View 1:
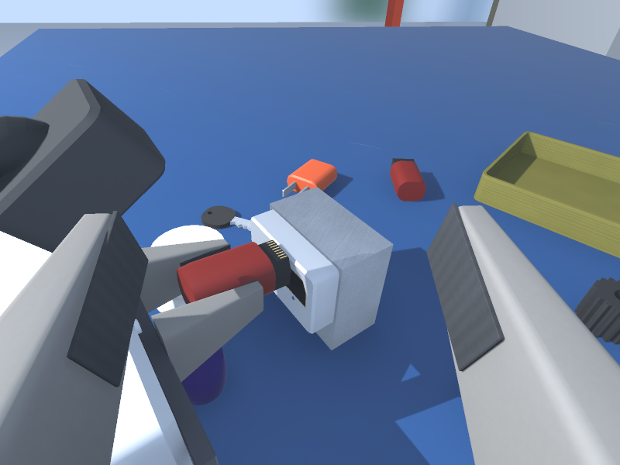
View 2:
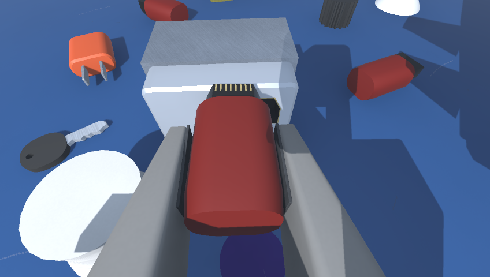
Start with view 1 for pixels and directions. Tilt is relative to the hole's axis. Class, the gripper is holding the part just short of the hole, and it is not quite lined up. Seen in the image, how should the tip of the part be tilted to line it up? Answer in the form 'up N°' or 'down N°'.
up 3°
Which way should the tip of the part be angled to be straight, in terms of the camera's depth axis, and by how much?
Toward the camera, 2°
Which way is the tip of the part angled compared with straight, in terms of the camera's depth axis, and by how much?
Away from the camera, 2°
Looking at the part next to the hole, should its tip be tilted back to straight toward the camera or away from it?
Its tip should be tilted back toward the camera.
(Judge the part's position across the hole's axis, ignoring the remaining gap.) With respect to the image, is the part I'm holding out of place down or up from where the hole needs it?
up
